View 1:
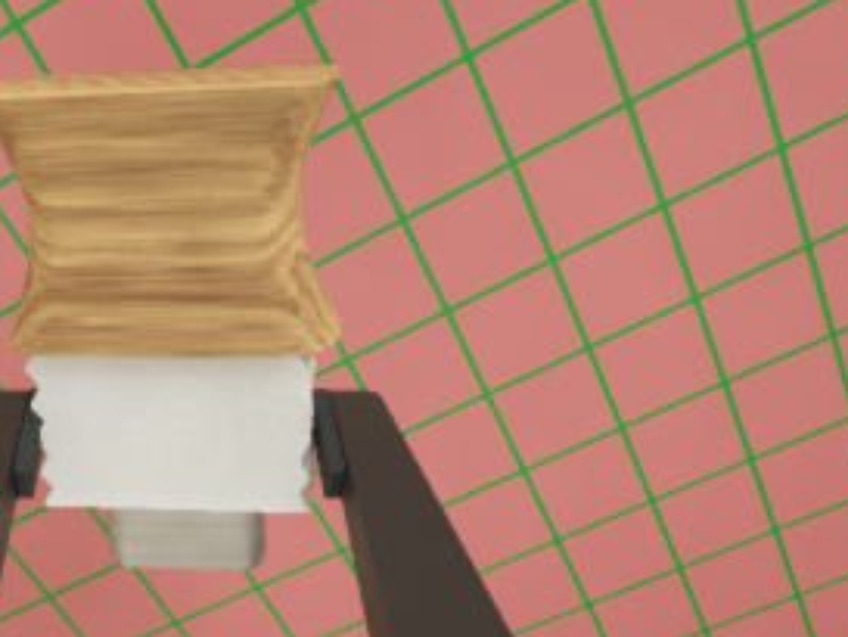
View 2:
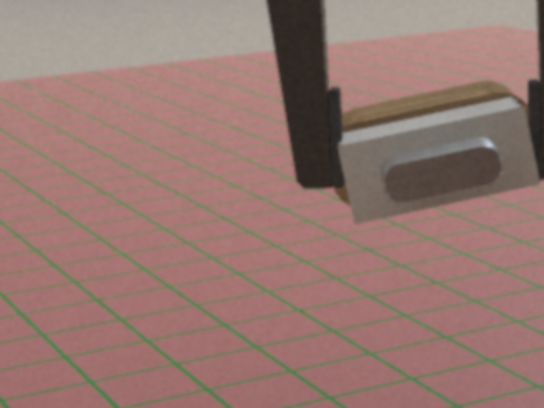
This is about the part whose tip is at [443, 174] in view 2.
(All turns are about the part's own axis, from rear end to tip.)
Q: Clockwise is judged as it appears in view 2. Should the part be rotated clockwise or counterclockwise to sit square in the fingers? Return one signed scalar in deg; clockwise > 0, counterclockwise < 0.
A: +10
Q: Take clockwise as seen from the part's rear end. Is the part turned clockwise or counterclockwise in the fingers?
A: Clockwise
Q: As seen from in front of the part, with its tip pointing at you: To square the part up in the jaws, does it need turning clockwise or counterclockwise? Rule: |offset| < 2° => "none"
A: Clockwise
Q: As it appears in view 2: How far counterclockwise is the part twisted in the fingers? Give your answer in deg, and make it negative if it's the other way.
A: +10
